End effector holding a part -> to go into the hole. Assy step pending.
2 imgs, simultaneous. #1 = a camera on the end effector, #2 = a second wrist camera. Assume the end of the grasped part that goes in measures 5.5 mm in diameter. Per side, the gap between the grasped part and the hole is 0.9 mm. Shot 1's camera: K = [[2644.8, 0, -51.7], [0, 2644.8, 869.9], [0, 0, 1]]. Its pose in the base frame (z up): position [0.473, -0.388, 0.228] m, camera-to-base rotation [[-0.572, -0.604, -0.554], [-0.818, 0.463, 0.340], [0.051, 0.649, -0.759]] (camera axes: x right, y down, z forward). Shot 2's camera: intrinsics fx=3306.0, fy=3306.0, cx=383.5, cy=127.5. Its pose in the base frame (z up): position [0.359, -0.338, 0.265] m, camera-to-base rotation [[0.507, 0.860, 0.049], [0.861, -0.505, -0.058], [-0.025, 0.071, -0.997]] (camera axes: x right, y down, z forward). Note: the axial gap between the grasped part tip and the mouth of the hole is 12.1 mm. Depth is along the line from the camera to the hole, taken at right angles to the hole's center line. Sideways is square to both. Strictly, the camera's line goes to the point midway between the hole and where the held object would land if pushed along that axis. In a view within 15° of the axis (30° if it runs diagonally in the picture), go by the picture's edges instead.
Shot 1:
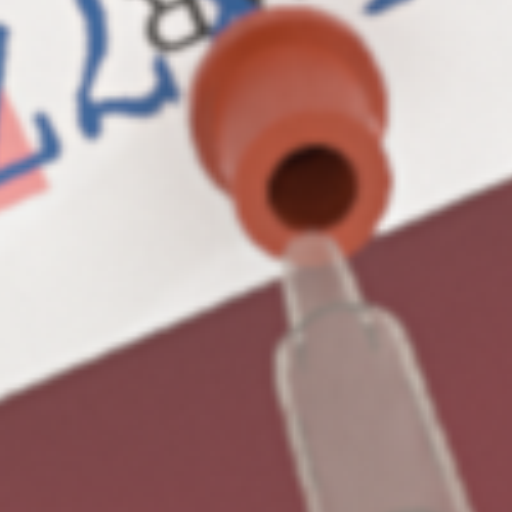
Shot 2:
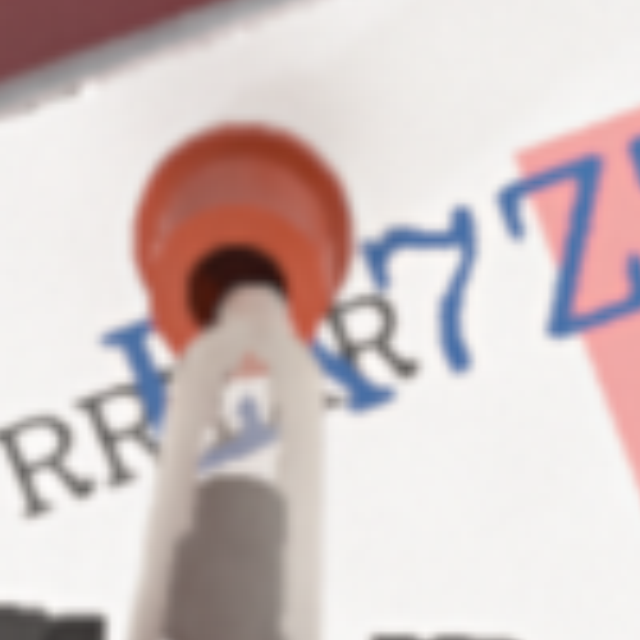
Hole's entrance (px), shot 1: [312, 189]
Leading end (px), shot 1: [310, 262]
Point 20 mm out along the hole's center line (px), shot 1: [344, 287]
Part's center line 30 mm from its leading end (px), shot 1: [364, 436]
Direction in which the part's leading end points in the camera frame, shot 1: [0.00, -0.56, 0.83]
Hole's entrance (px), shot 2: [236, 293]
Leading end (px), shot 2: [255, 319]
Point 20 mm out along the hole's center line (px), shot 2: [228, 367]
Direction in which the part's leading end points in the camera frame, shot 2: [-0.02, -0.18, 0.98]
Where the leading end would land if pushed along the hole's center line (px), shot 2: [258, 277]
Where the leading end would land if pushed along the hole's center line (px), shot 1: [293, 204]
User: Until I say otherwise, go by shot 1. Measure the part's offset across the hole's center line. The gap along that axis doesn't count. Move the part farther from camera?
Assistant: No
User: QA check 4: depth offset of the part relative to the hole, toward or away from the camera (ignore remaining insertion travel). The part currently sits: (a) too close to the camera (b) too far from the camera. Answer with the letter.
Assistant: b
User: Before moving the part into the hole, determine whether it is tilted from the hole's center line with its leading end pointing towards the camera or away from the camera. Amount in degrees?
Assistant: 0°
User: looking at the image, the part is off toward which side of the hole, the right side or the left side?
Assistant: the left side
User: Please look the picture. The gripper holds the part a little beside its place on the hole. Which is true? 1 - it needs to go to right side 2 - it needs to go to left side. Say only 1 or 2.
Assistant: 1
